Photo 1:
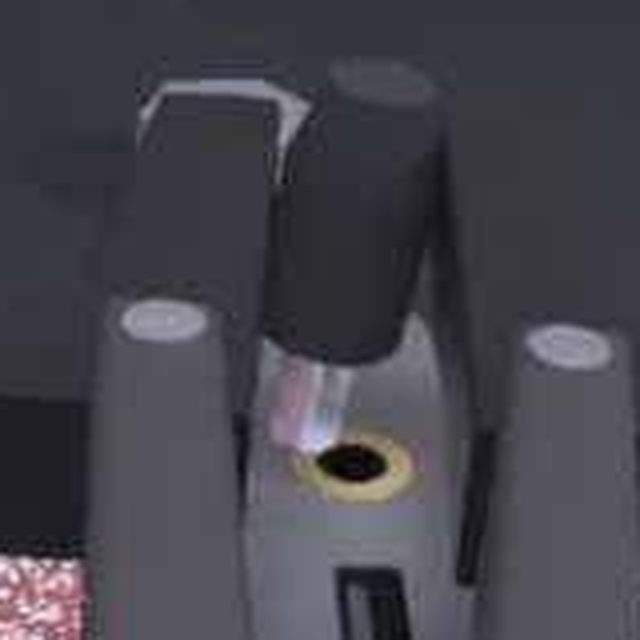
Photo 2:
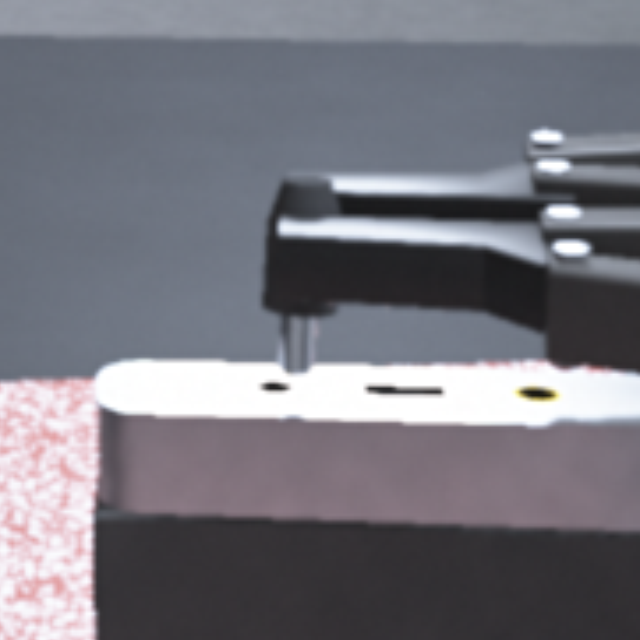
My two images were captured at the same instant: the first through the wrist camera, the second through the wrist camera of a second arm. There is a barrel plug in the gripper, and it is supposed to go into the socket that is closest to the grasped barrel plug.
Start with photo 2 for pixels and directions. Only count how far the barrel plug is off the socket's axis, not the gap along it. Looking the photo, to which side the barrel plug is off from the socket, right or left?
Right

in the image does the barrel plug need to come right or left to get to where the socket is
left

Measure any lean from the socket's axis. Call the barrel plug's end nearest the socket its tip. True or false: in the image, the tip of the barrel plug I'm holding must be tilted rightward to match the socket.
True

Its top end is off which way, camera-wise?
Away from the camera.

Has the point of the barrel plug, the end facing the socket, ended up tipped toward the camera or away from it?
Toward the camera

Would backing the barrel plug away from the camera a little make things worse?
No

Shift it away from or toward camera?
Away
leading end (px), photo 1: (301, 438)
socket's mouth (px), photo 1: (352, 463)
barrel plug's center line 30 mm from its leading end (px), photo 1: (378, 101)
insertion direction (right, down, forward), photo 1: [-0.09, 0.89, 0.45]
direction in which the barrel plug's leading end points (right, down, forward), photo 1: [-0.19, 0.86, 0.48]
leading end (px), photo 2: (295, 374)
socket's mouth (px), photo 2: (274, 387)
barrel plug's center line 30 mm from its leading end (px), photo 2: (307, 190)
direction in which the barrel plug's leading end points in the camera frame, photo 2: [-0.02, 0.98, 0.19]
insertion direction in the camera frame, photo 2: [0.05, 0.96, 0.28]
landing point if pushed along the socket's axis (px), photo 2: (294, 399)
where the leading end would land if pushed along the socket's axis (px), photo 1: (297, 482)
